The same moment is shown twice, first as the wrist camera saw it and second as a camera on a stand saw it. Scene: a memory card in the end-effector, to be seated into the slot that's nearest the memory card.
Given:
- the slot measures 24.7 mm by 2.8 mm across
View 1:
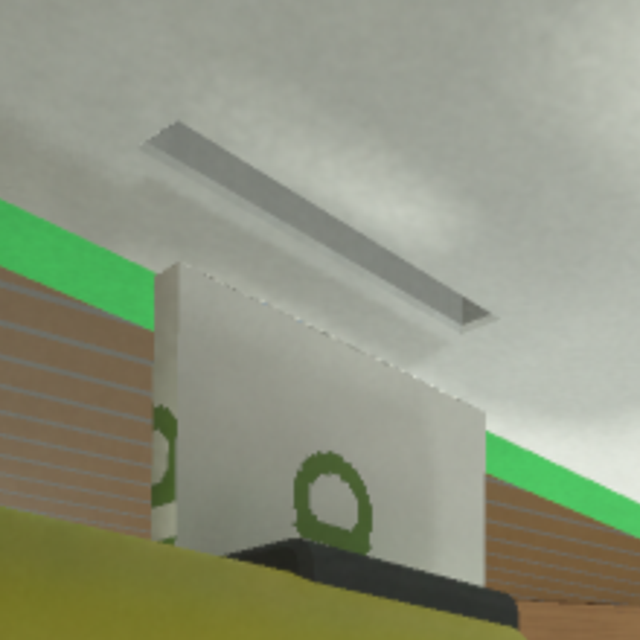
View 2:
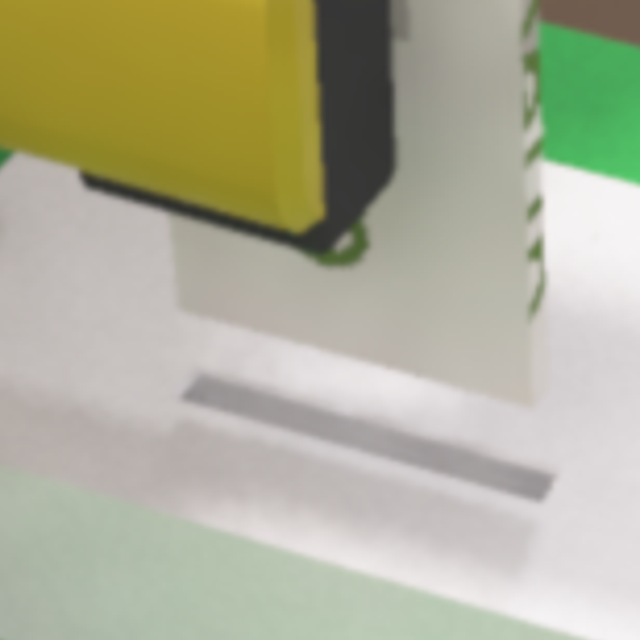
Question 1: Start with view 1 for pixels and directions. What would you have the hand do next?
It's lined up and straight, so push it straight in.
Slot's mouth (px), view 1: (344, 245)
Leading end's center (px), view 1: (343, 350)
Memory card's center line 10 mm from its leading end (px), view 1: (341, 519)
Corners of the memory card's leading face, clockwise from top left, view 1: (154, 271), (179, 257), (485, 410), (461, 418)
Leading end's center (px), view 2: (361, 351)
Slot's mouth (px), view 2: (366, 432)
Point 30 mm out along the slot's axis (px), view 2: (340, 25)
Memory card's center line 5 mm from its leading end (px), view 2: (357, 286)
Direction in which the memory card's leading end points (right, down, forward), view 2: [-0.04, 0.79, 0.61]
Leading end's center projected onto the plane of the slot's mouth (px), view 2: (366, 432)
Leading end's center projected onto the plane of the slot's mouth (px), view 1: (344, 245)
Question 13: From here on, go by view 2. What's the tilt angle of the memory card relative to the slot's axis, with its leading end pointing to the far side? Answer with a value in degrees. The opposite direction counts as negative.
0
